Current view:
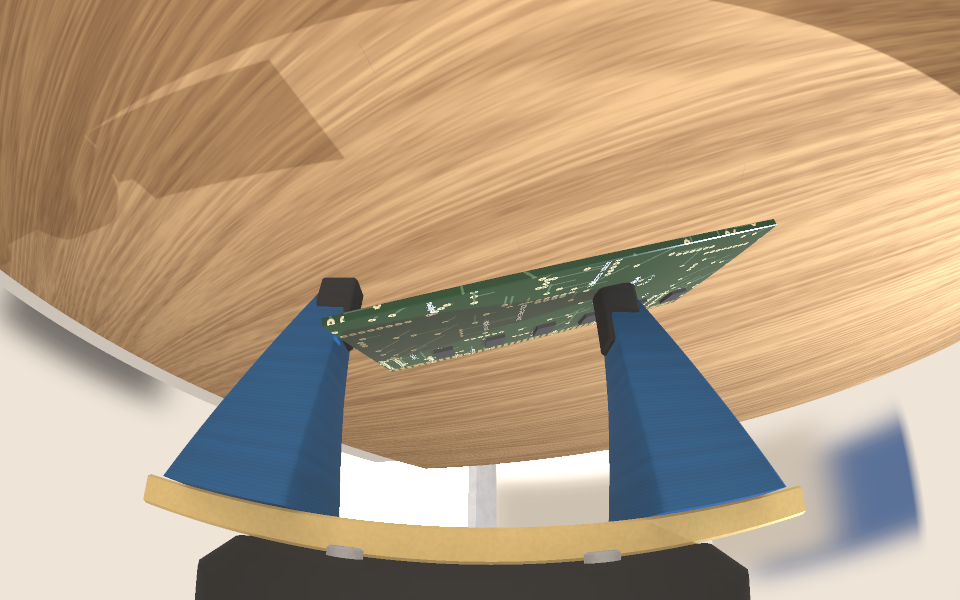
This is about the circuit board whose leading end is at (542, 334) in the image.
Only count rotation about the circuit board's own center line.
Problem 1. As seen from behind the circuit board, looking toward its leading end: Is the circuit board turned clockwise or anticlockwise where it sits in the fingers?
anticlockwise

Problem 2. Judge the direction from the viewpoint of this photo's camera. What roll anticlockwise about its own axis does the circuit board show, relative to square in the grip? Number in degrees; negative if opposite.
+14

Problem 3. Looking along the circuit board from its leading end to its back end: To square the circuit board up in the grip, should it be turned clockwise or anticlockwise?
anticlockwise
